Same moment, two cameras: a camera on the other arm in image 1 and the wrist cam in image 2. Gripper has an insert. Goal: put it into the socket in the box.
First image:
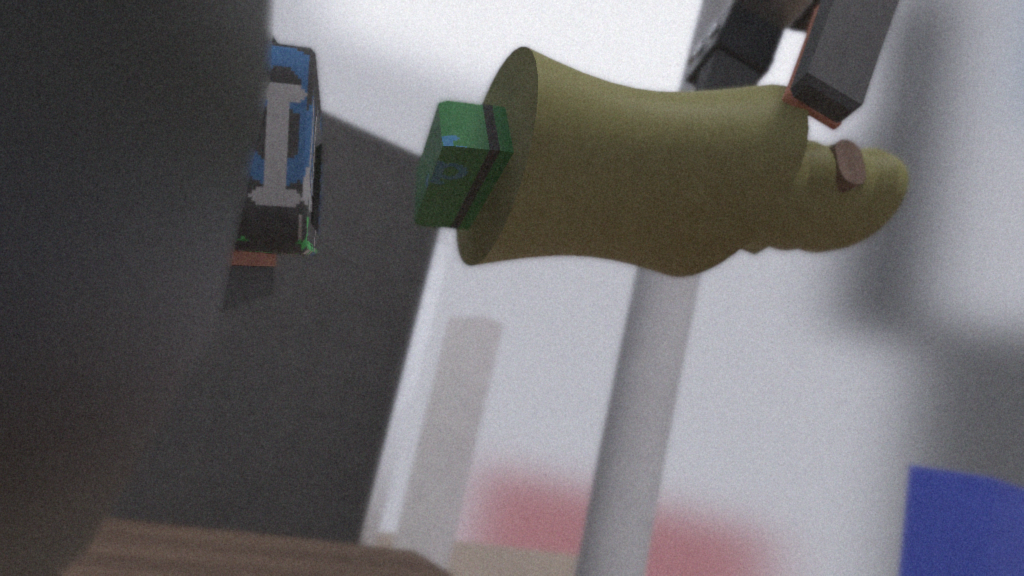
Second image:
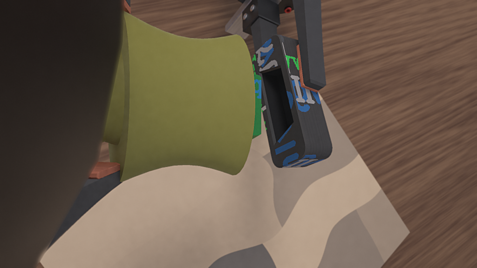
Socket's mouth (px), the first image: (317, 178)
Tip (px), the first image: (426, 163)
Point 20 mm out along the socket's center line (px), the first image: (446, 189)
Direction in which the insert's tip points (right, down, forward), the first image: [-0.96, -0.04, -0.28]
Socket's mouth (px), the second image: (275, 100)
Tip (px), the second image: (254, 106)
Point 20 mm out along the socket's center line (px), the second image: (240, 96)
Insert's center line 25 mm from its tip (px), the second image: (200, 102)
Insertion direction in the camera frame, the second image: [0.84, 0.03, 0.55]
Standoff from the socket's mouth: 1.73 cm
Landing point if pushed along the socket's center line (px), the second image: (285, 109)
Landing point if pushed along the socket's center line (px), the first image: (320, 154)
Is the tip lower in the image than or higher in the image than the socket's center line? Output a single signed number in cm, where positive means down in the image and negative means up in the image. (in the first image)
-0.39
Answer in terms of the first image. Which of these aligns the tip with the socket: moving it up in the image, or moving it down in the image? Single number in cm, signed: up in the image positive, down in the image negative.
-0.39
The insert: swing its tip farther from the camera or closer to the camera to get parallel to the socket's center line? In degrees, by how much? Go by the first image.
1 deg farther
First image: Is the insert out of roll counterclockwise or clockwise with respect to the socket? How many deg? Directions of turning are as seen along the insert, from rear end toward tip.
20 deg clockwise
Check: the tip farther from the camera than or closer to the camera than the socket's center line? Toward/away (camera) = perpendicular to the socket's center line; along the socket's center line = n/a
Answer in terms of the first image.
Farther
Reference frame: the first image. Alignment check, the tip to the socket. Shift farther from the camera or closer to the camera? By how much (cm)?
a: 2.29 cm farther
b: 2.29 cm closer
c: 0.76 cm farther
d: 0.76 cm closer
d
